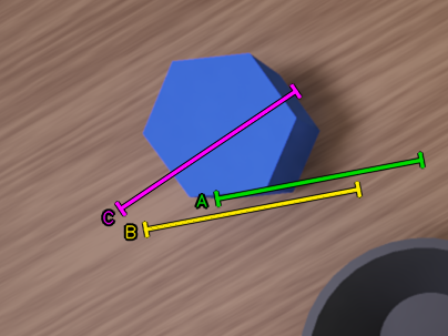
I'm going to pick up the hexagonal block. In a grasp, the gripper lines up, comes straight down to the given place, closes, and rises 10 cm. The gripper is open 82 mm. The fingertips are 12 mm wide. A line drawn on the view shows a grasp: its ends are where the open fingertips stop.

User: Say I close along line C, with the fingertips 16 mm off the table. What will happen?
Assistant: It's held firmly, and lifts cleanly.
